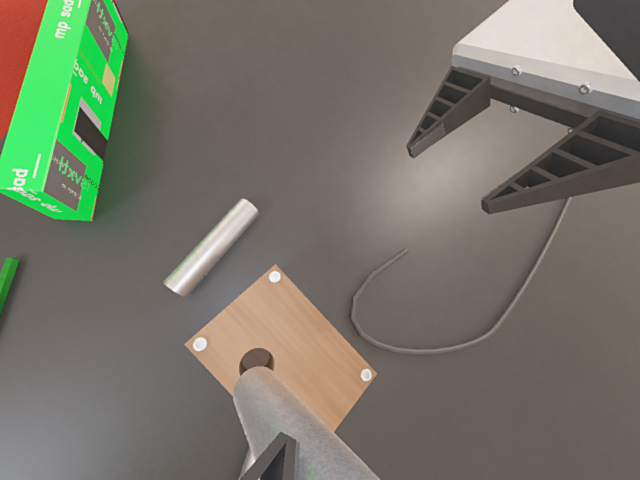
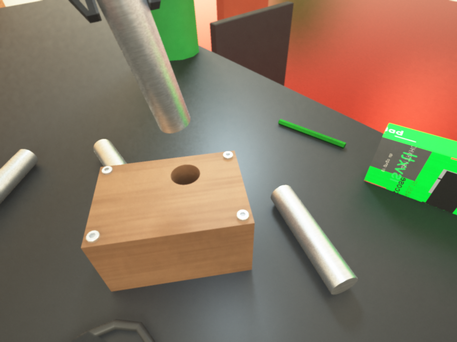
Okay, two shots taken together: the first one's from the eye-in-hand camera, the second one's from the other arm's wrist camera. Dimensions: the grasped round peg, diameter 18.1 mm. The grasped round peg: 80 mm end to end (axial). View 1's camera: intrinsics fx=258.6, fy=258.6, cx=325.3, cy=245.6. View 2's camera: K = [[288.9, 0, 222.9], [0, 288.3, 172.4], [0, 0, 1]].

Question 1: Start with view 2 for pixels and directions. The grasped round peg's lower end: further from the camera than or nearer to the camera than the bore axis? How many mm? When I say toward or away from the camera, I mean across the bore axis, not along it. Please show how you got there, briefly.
Tip at (174, 122), bore at (185, 174)
Gap along the axis ≈ 38.6 mm
Pushed straight in, it lands at (184, 172)
Its miss has a component of 2.5 px further from the camera
Scale that way ≈ 1.05 px/mm
Offset = 2.5 / 1.05 = 2.4 mm
Answer: further, 2.4 mm
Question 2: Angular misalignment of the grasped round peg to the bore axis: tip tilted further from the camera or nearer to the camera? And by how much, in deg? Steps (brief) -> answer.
If it were straight, the grasped round peg would be seen about 57° from end-on
It's seen about 54° from end-on
Its rear end leans 57 - 54 = 3° nearer to the camera, so its tip points further from the camera
Answer: further, 3°
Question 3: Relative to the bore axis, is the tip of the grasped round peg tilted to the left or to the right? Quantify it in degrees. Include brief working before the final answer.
Tip at (174, 122)
50 mm back along its center line: (136, 33)
If it were straight, that would be at (157, 26)
The difference has a component of 21.7 px to the left
At about 2.34 px/mm, that's 21.7 / 2.34 = 9.3 mm
Its rear end leans asin(9.3 / 50) = 11° that way, so its tip points to the right
Answer: right, 11°
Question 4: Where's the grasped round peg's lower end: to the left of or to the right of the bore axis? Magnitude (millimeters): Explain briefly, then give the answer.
Tip at (174, 122), bore at (185, 174)
Gap along the axis ≈ 38.6 mm
Pushed straight in, it lands at (184, 172)
Its miss has a component of 0.9 px to the left
Scale that way ≈ 1.55 px/mm
Offset = 0.9 / 1.55 = 0.6 mm
Answer: left, 0.6 mm
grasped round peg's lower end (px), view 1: (256, 390)
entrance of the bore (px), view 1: (257, 366)
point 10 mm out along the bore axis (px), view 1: (257, 369)
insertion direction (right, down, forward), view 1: [-0.27, 0.24, 0.93]
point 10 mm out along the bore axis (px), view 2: (183, 162)
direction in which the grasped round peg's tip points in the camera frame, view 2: [0.20, 0.63, 0.75]
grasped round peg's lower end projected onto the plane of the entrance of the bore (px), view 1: (254, 370)
